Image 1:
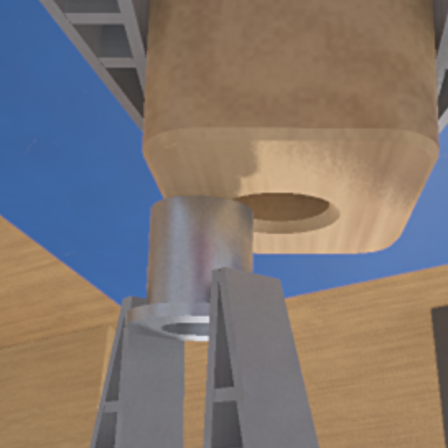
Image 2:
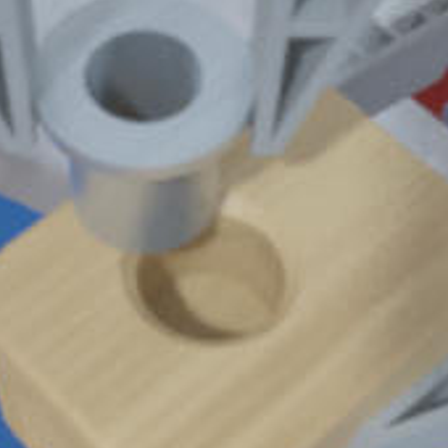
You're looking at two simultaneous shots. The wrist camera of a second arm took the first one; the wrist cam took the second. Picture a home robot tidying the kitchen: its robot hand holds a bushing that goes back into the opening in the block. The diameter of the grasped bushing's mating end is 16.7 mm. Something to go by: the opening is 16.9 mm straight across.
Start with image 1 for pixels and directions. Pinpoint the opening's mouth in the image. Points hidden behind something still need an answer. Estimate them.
(278, 214)

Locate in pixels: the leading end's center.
(202, 213)

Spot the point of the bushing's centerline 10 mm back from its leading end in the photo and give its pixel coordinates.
(200, 272)

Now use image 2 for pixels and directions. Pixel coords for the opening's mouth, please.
(211, 266)

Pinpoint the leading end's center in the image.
(144, 191)

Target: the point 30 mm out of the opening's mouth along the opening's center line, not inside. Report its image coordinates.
(230, 81)

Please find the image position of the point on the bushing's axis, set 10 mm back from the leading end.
(144, 135)

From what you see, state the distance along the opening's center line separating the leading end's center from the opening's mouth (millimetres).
0

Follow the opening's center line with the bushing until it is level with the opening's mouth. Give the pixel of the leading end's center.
(144, 193)

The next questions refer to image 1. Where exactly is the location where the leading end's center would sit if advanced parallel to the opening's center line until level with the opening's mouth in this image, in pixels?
(202, 212)

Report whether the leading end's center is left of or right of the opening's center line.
left

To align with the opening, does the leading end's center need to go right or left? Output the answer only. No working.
right

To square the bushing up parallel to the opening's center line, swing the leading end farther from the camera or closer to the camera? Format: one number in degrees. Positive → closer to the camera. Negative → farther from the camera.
0

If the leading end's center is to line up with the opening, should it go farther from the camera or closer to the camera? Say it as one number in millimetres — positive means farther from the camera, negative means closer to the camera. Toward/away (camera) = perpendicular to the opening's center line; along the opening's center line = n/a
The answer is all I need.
0

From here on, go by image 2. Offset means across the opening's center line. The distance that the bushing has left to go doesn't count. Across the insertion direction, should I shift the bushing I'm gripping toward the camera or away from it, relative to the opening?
I should shift it toward the camera.

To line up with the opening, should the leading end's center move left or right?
right
